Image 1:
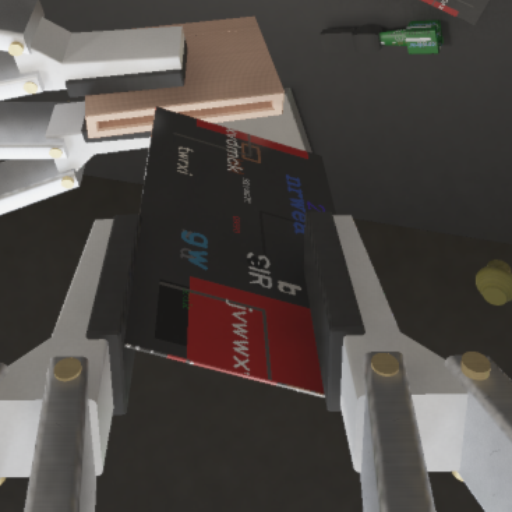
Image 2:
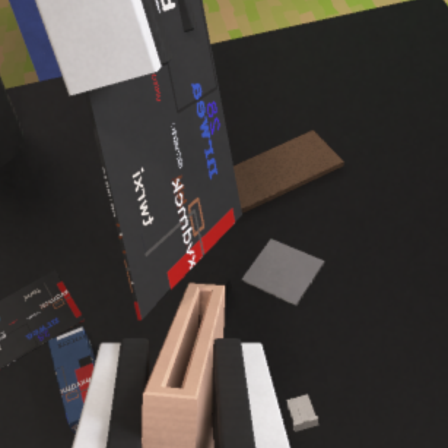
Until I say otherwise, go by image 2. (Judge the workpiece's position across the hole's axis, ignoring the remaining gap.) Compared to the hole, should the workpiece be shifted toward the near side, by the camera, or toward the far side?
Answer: Toward the near side, 14.6 mm.
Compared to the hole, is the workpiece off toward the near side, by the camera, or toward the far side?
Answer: Toward the far side, 14.6 mm.
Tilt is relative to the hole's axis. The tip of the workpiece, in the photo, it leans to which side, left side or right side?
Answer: right
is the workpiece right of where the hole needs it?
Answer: yes
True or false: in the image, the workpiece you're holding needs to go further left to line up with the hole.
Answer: True
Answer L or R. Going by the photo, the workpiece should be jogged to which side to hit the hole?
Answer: L
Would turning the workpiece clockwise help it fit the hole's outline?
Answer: No.
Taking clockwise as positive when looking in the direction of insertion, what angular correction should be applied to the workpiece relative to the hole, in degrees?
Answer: -21°
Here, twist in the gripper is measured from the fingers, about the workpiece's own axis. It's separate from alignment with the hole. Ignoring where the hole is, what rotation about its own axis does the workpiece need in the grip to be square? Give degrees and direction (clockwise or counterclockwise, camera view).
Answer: 21° counterclockwise
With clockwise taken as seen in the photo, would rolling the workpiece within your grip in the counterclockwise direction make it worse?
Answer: No
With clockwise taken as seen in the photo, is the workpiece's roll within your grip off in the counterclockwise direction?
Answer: No
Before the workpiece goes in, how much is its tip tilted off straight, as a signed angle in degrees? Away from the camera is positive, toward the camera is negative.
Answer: +8°
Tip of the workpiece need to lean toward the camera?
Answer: Yes
